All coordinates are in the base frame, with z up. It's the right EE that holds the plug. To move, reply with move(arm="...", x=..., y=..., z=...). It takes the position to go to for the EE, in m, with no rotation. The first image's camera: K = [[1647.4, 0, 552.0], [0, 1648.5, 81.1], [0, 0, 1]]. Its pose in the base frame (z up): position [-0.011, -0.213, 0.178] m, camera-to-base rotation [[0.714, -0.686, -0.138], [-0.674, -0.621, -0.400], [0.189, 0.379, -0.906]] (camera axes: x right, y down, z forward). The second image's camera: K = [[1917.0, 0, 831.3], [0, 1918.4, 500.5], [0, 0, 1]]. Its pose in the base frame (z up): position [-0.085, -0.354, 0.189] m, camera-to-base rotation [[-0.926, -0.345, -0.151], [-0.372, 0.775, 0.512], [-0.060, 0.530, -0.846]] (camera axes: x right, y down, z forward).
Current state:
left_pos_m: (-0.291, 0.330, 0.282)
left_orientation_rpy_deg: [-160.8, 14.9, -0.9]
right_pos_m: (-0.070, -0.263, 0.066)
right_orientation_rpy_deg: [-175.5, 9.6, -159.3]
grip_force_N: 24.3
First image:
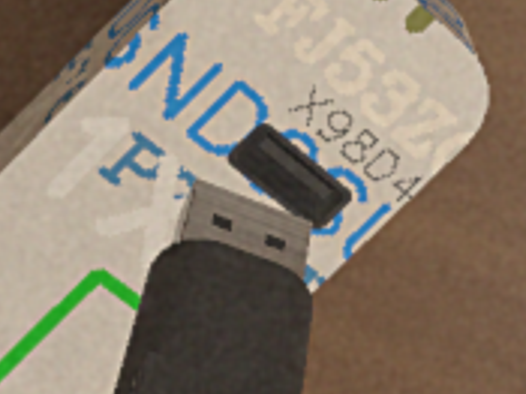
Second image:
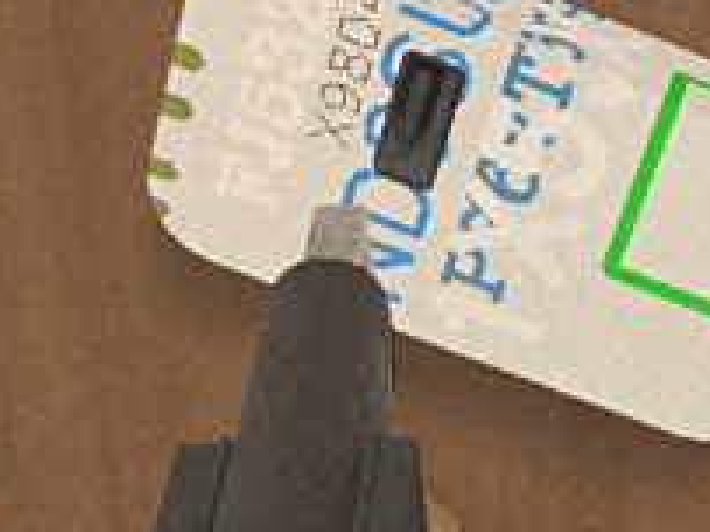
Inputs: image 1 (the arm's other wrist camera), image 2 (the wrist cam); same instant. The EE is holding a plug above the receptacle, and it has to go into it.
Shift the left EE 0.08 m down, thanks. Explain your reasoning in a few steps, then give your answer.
Now at (-0.291, 0.330, 0.282)
Move by (0.000, 0.000, -0.080)
x: -0.291 + 0.000 = -0.291
y: 0.330 + 0.000 = 0.330
z: 0.282 - 0.080 = 0.202
Answer: move(arm="left", x=-0.291, y=0.330, z=0.202)
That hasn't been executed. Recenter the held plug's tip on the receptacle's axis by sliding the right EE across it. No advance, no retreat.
move(arm="right", x=-0.070, y=-0.270, z=0.066)
